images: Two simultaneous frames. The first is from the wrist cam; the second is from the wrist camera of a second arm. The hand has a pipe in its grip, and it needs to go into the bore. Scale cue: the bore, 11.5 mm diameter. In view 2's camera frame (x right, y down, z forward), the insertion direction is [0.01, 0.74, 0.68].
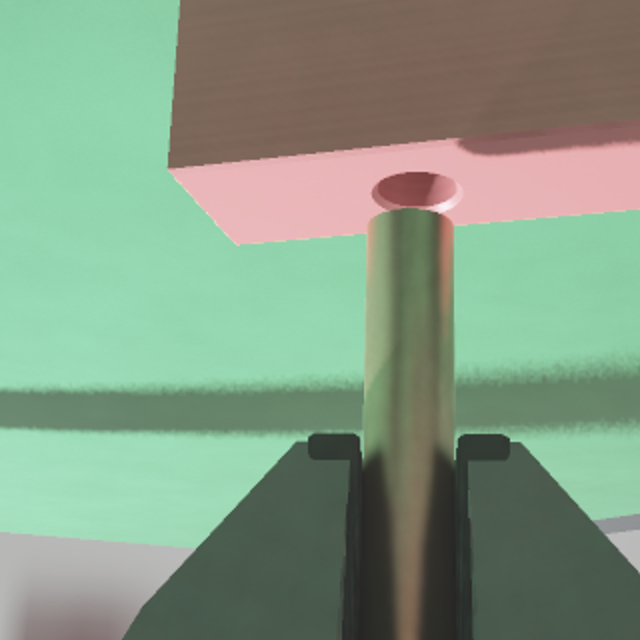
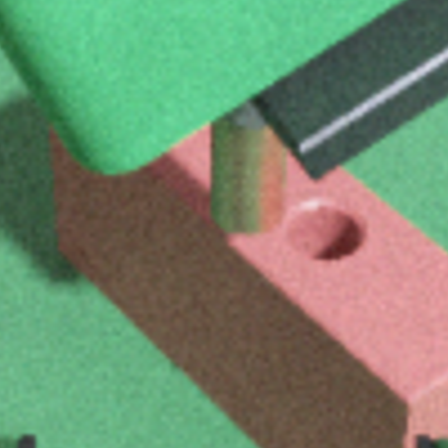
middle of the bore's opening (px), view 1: (417, 194)
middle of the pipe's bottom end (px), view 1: (410, 228)
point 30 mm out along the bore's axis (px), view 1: (416, 394)
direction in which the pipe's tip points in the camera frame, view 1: [0.01, -0.97, 0.25]
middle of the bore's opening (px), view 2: (324, 229)
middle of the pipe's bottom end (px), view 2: (247, 209)
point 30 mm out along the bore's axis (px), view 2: (334, 86)
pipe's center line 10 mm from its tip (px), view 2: (248, 160)
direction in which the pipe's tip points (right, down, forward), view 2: [0.01, 0.74, 0.68]
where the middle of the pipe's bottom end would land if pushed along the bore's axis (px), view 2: (245, 264)
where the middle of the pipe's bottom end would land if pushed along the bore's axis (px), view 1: (410, 142)
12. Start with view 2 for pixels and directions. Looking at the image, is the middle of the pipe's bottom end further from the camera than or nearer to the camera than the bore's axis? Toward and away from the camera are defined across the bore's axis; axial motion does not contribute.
nearer
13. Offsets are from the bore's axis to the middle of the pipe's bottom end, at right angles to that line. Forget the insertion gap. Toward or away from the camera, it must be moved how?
Away from the camera
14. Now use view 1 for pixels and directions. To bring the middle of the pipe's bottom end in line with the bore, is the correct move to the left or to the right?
right
